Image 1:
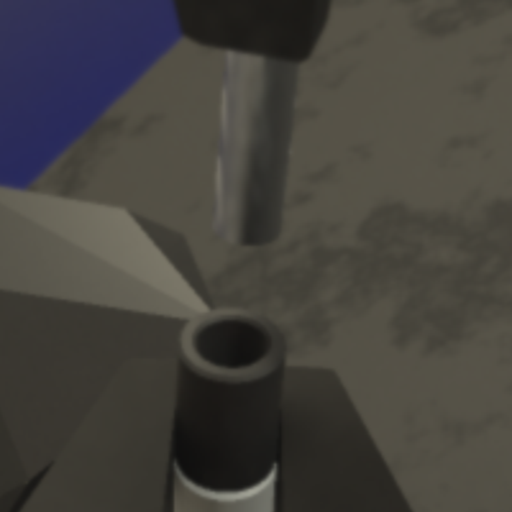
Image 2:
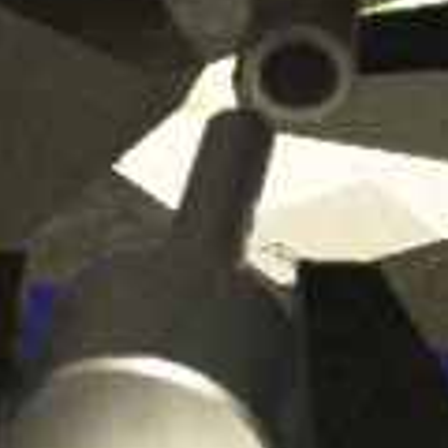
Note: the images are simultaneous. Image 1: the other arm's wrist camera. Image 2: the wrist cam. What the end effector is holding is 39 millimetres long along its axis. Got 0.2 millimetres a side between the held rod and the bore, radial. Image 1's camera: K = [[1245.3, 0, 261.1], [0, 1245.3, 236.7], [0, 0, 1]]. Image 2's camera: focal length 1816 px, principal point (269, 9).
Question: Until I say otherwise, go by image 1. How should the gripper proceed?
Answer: Tilt the held rod's tail end 5.5° nearer to the camera, pivoting on its tip. Shift the held rod 1 mm to the left and 4 mm nearer to the camera. Then slide it straight in.
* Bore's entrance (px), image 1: (231, 340)
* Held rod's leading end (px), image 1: (247, 227)
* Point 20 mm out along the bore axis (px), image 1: (241, 154)
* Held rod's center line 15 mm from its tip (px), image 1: (261, 71)
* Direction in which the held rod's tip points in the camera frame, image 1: [-0.09, 0.85, 0.52]
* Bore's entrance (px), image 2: (299, 77)
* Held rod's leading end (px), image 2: (239, 138)
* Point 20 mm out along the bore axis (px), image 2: (290, 216)
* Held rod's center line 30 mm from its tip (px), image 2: (166, 382)
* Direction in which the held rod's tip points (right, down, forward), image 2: [0.15, -0.48, 0.87]
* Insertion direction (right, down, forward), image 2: [0.05, -0.49, 0.87]
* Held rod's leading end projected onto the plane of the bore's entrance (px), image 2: (245, 76)
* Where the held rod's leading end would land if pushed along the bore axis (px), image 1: (242, 309)
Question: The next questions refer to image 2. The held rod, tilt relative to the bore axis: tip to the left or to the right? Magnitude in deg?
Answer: Right, 5.8°
